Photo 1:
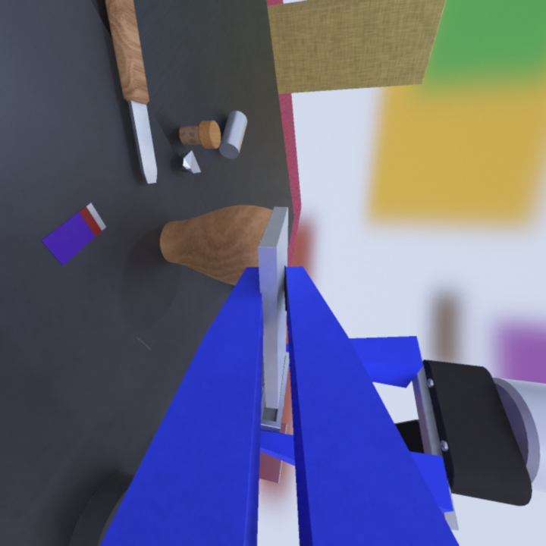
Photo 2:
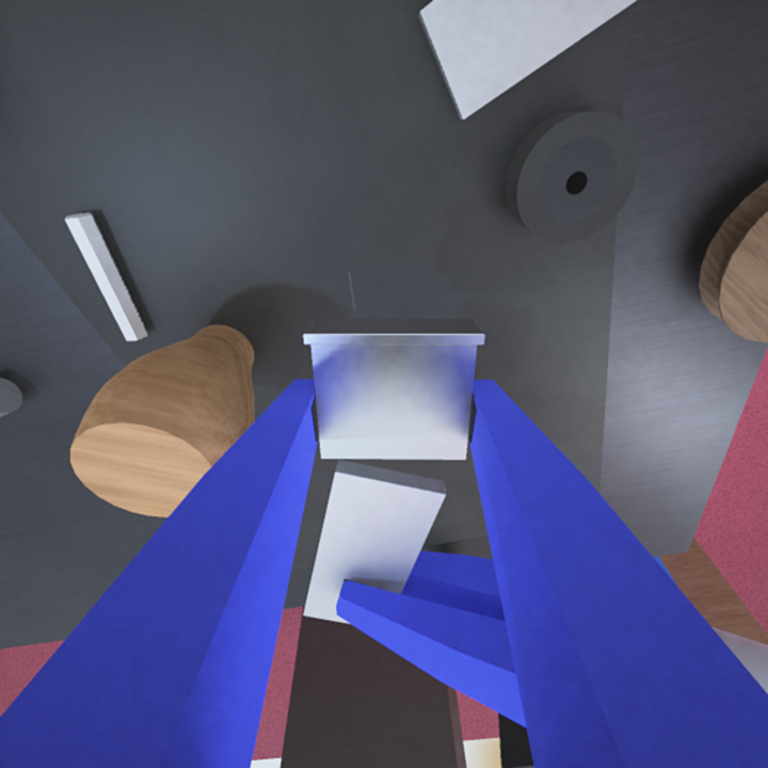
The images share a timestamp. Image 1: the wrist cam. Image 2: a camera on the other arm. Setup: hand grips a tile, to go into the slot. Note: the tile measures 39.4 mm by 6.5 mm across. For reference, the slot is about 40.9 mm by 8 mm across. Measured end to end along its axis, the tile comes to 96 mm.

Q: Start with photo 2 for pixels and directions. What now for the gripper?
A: Swing the tile's tail end 13 deg right and 7 deg closer to the camera, pivoting on its tip. Move the tile 1 mm right. Then slide it straight in.

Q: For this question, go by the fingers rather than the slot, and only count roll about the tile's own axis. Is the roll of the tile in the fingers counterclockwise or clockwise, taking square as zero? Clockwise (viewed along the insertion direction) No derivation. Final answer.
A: clockwise
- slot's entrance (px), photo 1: (275, 384)
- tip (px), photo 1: (276, 376)
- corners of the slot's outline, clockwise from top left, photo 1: (274, 353), (285, 355), (276, 421), (262, 419)
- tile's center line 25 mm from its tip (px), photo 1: (276, 347)
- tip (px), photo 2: (391, 476)
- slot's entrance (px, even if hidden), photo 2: (393, 447)
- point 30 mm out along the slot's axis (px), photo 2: (392, 515)
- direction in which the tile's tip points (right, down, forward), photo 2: [0.22, -0.82, -0.52]
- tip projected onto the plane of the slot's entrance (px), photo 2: (391, 447)
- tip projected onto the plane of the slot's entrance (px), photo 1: (275, 384)
